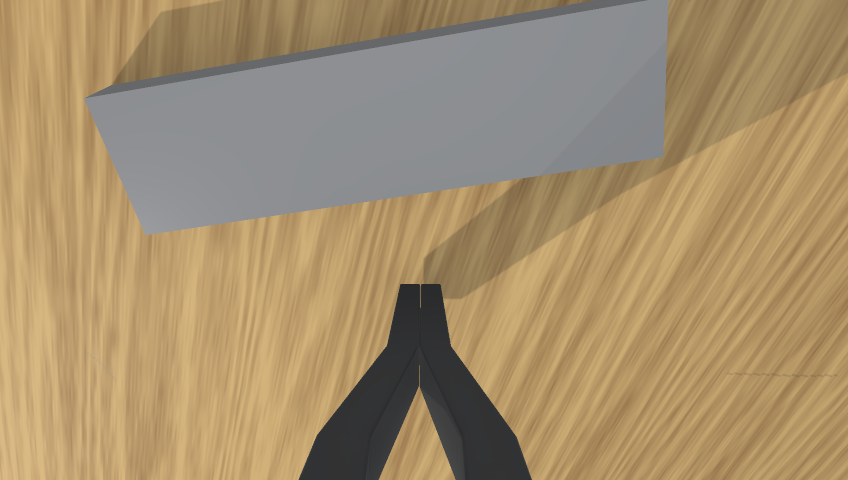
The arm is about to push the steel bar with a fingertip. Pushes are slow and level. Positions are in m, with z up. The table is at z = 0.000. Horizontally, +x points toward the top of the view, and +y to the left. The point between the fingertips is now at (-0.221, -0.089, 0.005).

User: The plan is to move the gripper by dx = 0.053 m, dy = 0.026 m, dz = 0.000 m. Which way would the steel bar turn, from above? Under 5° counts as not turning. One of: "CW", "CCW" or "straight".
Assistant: CW

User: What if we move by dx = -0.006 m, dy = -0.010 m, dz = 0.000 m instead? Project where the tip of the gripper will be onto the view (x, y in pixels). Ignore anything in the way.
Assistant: (454, 322)
